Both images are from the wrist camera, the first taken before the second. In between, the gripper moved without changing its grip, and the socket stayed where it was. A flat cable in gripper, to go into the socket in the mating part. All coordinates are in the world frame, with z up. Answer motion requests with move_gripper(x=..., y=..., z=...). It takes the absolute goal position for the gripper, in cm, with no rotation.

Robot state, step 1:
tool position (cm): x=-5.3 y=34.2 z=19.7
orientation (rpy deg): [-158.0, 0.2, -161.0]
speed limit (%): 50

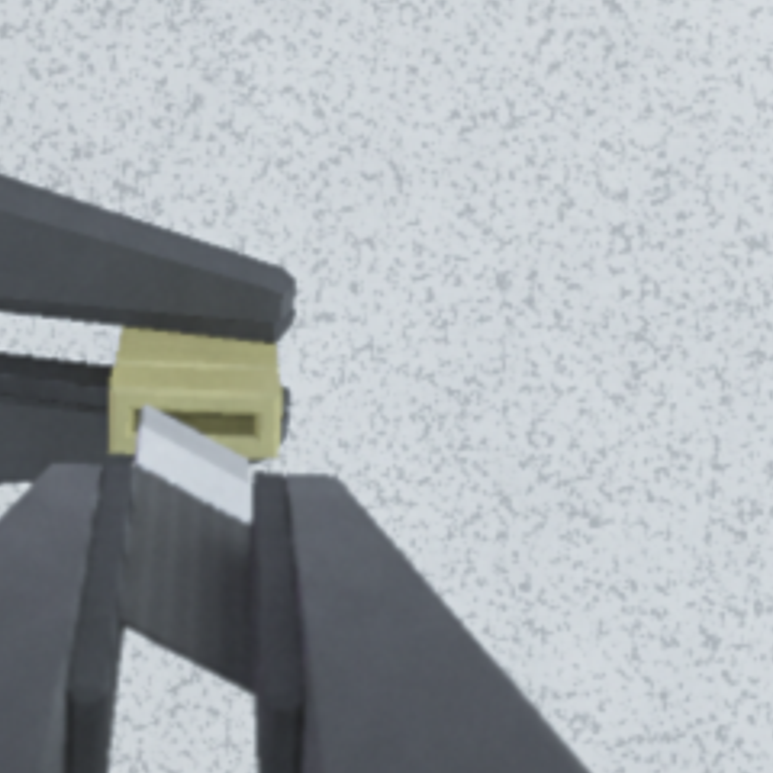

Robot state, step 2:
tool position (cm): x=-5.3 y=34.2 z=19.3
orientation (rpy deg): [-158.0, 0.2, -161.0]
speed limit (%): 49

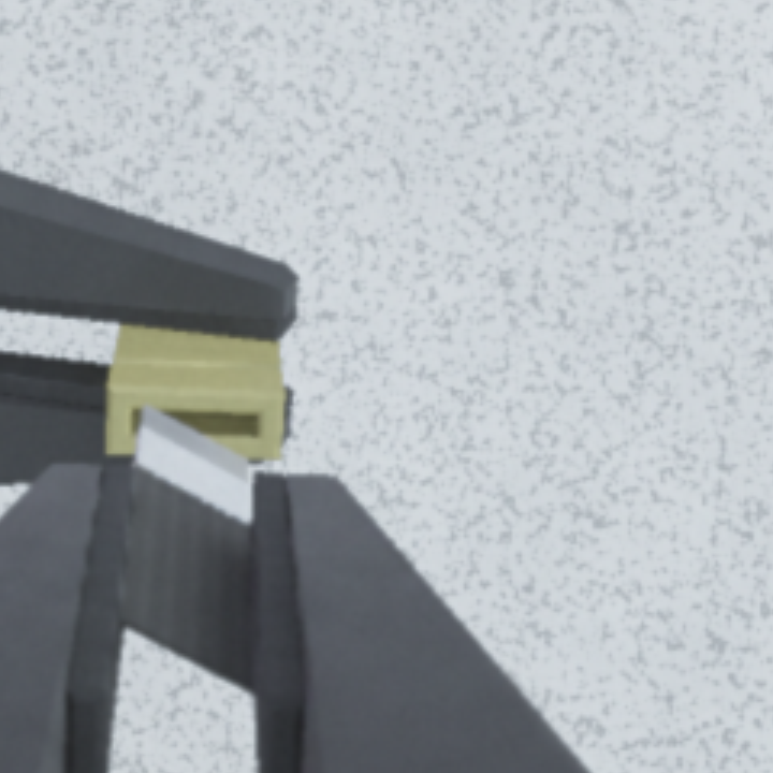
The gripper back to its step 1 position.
move_gripper(x=-5.3, y=34.2, z=19.7)
